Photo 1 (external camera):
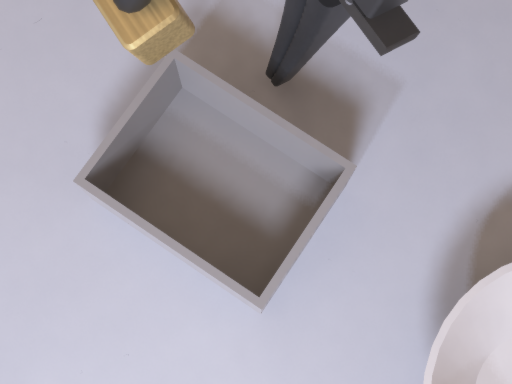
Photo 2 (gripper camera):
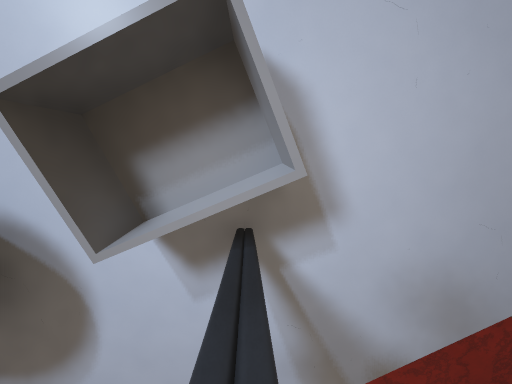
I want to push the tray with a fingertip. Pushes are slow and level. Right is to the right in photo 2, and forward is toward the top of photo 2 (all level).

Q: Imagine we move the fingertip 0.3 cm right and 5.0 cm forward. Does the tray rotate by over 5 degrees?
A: Yes

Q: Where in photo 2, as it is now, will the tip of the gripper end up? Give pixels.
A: [248, 157]

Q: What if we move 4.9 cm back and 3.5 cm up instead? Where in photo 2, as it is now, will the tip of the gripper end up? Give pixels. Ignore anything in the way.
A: [243, 343]
